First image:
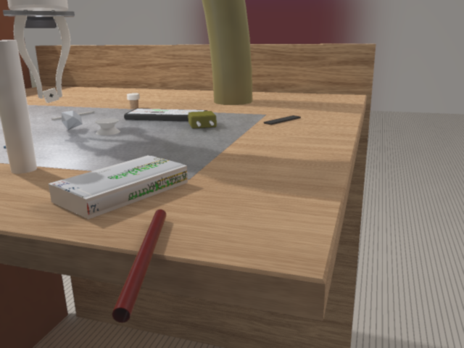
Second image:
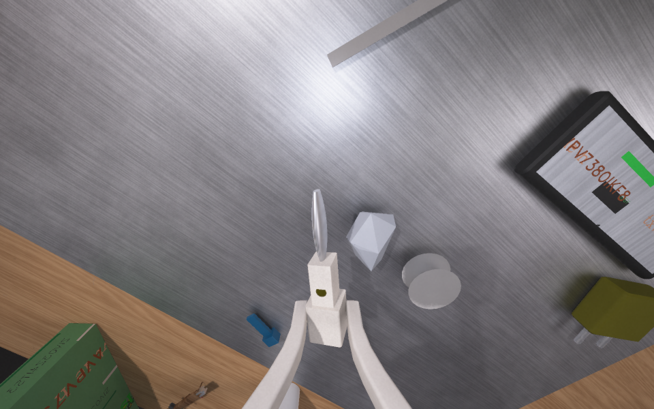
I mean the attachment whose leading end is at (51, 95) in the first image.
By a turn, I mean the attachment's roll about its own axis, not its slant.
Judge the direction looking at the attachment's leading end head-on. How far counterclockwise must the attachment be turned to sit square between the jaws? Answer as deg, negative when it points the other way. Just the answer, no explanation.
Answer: -15

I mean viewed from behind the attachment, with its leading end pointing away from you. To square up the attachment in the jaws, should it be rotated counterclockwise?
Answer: yes

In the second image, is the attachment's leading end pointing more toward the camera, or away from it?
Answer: away

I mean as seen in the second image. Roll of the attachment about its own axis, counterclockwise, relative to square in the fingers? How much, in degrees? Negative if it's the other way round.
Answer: -15

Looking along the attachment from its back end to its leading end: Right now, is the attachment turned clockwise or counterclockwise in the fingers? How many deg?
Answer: clockwise, 15 degrees
